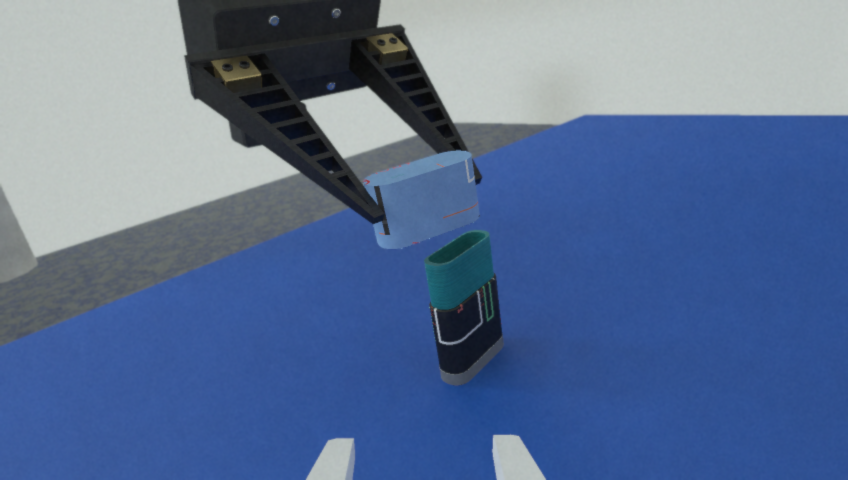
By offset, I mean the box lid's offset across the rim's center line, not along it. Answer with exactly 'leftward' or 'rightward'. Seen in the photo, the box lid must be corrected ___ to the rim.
rightward
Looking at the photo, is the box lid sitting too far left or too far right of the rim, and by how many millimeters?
Too far left, 12.0 mm
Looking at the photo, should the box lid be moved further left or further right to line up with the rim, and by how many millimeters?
Further right, 12.0 mm
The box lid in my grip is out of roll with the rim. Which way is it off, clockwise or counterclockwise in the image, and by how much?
Clockwise, by 25°.
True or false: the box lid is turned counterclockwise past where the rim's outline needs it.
False
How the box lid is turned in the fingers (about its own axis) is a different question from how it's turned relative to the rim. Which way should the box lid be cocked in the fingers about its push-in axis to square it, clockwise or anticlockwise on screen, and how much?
anticlockwise, 12°
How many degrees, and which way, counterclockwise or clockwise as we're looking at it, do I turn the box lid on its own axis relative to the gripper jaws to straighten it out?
12 degrees counterclockwise
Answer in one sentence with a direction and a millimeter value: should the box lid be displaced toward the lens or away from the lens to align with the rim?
It should be displaced 15.5 mm away from the lens.
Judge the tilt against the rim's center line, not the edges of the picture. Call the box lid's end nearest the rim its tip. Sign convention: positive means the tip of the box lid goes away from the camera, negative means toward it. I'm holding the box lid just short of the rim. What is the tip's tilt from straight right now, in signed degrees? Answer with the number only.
3
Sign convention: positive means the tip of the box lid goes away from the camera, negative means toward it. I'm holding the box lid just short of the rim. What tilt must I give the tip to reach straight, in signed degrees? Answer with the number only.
-3
